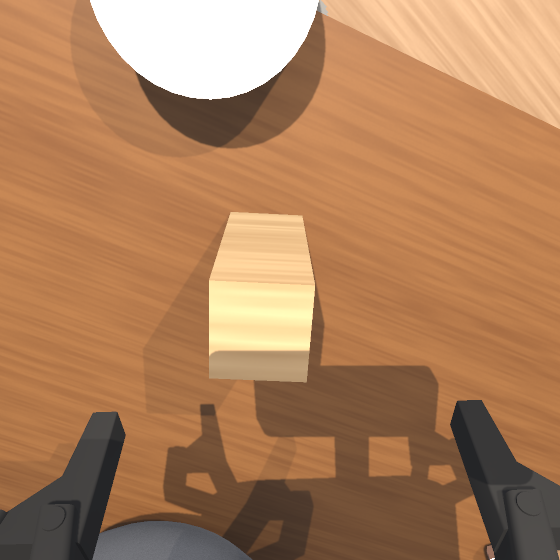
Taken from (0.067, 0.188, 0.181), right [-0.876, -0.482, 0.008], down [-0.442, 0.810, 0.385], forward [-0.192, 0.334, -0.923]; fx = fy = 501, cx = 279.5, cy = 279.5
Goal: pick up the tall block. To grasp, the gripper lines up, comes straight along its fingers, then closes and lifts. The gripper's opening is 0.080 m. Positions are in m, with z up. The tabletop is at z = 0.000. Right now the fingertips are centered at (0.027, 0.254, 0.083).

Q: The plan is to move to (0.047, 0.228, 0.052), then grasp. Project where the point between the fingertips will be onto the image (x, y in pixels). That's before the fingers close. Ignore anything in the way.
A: (266, 250)

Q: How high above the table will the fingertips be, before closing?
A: 0.052 m

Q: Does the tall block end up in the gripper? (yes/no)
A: yes

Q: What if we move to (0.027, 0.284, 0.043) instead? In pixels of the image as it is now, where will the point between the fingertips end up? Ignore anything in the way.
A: (243, 407)

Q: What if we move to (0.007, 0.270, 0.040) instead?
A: (314, 396)

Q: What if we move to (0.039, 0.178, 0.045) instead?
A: (387, 91)

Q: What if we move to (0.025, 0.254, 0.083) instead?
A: (294, 422)
